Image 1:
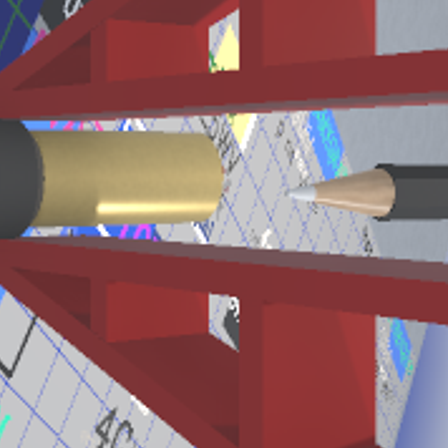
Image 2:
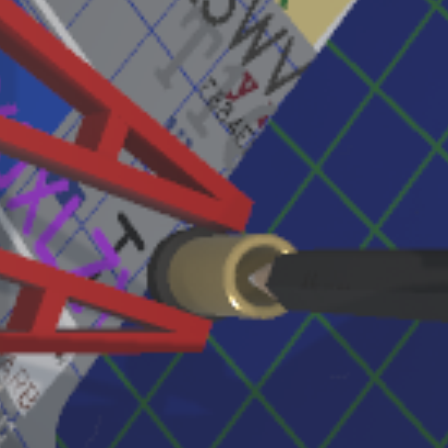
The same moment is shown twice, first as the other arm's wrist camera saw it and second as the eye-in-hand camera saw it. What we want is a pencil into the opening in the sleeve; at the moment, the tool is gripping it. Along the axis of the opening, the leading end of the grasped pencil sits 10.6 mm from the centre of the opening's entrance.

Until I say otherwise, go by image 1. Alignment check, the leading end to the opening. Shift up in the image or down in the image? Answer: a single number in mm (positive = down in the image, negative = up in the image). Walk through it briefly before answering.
Leading end at (286, 193), opening at (198, 177)
Gap along the axis ≈ 10.6 mm
Pushed straight in, it lands at (222, 194)
Its miss has a component of 17.0 px down in the image
Scale that way ≈ 7.67 px/mm
Offset = 17.0 / 7.67 = 2.2 mm
Answer: -2.2
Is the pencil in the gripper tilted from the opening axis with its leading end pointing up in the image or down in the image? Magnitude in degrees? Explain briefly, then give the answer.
Leading end at (286, 193)
20 mm back along its center line: (396, 192)
If it were straight, that would be at (396, 191)
The difference has a component of 0.8 px down in the image
At about 7.06 px/mm, that's 0.8 / 7.06 = 0.1 mm
Its back end leans asin(0.1 / 20) = 0° that way
Answer: 0°
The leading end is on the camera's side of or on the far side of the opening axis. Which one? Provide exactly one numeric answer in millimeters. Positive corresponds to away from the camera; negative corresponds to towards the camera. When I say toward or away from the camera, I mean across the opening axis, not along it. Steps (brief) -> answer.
Image 1: leading end at (286, 193), opening at (198, 177)
Image 2: leading end at (251, 278), opening at (265, 276)
Let g be the gap along the axis, d the offset away from image 1's camera, and s the offset downward in image 1
s ≈ 2.2 mm
In image 1 it looks 11.7 mm out along the axis: 0.82 g - 0.58 d = 11.7
In image 2 it looks -1.9 mm out along the axis: 0.34 g + 0.89 d - 0.31 s = -1.9
Solving: g = 10.5 mm, d = -5.4 mm
Answer: -5.4
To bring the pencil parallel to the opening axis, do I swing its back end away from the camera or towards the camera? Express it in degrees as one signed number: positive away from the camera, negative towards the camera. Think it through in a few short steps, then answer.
Leading end at (286, 193)
20 mm back along its center line: (396, 192)
If it were straight, that would be at (396, 191)
The difference has a component of 0.2 px away from the camera
At about 4.99 px/mm, that's 0.2 / 4.99 = 0.0 mm
Its back end leans asin(0.0 / 20) = 0° that way
Answer: 0
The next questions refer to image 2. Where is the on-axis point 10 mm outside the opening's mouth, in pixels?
(290, 276)
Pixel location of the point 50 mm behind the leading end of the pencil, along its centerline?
(406, 283)
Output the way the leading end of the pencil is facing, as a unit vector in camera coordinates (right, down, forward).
[-0.54, 0.02, 0.84]
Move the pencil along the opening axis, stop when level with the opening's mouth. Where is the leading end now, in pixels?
(225, 277)
